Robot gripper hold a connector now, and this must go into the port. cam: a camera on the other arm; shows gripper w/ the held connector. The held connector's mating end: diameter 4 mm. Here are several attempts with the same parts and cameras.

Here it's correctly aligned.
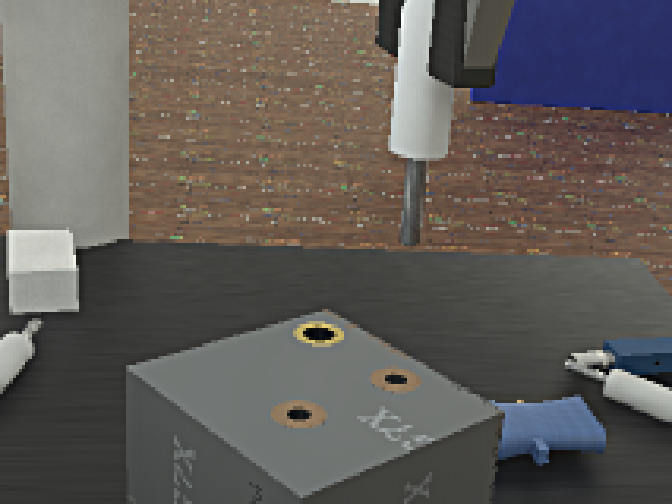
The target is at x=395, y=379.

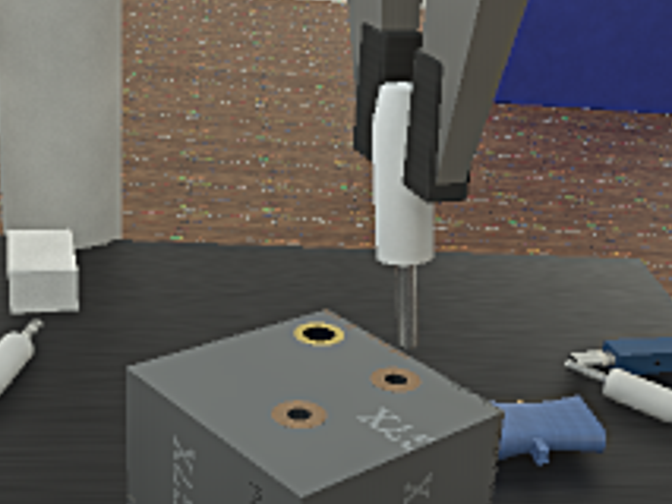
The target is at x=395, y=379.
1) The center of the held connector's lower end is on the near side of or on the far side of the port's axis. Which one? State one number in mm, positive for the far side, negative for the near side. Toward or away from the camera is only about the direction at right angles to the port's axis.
-4.3
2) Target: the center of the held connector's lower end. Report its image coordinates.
x=408, y=346
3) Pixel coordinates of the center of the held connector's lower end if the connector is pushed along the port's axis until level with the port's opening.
x=403, y=391
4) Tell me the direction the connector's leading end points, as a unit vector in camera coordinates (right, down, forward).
[0.01, 0.93, 0.37]
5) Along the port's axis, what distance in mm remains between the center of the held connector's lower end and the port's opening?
9.7 mm

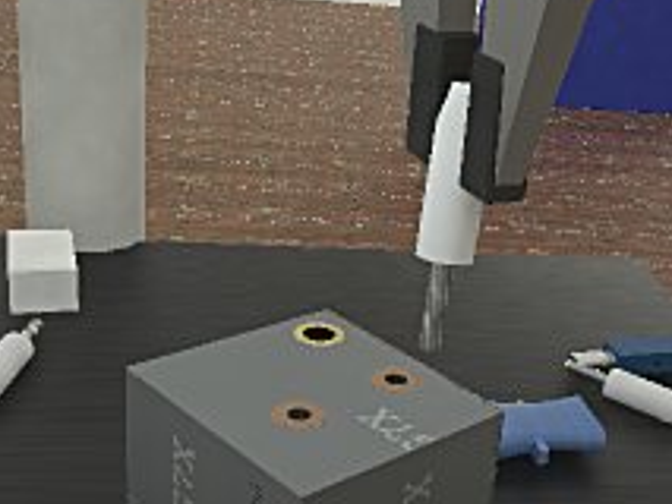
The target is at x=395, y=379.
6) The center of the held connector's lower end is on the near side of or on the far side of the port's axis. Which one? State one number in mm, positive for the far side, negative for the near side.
-8.4
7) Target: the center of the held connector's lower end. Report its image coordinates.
x=428, y=351
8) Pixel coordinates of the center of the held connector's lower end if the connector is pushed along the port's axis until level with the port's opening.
x=422, y=403
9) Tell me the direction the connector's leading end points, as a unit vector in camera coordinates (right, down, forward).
[-0.17, 0.95, 0.26]
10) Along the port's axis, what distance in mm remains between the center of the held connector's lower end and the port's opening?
11.2 mm

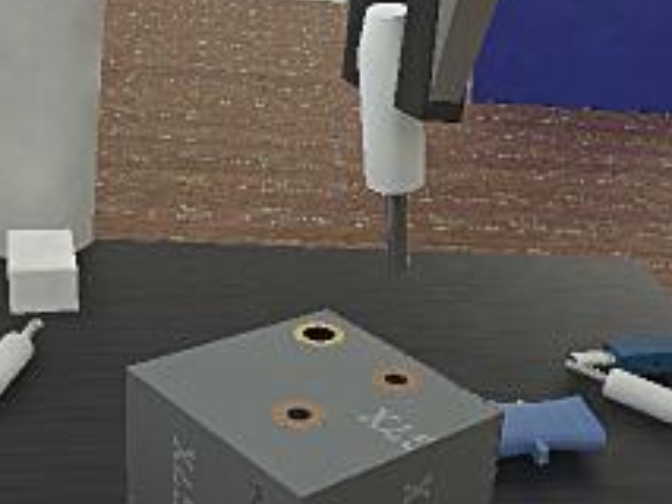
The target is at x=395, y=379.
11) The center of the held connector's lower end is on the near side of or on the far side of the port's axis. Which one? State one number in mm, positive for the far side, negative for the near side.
-0.8
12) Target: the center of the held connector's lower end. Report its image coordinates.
x=398, y=266
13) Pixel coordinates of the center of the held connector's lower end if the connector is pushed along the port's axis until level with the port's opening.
x=387, y=380
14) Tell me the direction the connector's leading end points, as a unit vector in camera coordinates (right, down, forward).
[0.00, 0.83, 0.56]
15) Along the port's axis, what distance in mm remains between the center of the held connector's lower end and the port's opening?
24.2 mm

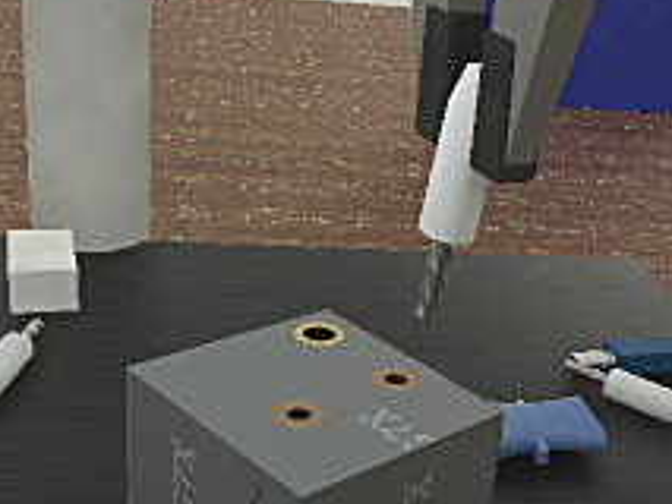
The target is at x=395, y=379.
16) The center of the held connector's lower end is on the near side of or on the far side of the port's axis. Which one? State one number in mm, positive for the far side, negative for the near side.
-1.0
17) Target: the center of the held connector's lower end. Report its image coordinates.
x=424, y=318
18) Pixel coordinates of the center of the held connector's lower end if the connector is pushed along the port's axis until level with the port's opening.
x=417, y=384
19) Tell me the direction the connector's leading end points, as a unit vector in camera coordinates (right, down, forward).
[-0.24, 0.88, 0.42]
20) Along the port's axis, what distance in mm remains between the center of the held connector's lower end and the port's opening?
14.3 mm

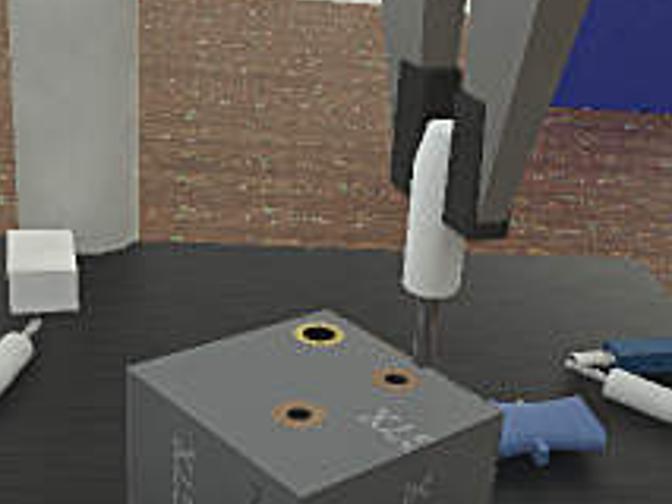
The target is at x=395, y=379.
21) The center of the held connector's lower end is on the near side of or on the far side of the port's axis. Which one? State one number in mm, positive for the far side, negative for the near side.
-1.7
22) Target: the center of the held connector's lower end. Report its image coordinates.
x=422, y=364
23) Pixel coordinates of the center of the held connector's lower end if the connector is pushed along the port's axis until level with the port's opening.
x=419, y=386
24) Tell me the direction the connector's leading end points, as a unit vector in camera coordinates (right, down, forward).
[-0.11, 0.85, 0.51]
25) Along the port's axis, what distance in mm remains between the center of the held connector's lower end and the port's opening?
4.9 mm

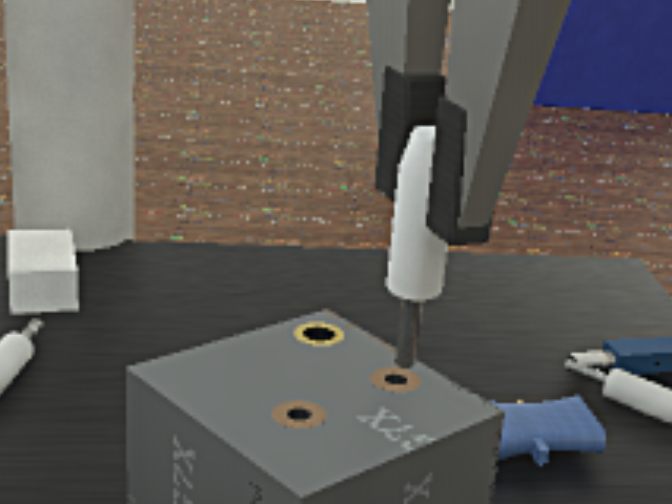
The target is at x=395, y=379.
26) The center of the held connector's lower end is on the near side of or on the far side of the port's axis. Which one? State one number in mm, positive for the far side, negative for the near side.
1.7
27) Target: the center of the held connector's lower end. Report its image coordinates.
x=404, y=364
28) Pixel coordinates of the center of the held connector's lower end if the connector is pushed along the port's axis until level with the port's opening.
x=403, y=376
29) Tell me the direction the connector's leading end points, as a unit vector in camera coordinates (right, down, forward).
[-0.13, 0.85, 0.51]
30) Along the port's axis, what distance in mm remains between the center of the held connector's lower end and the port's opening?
2.5 mm
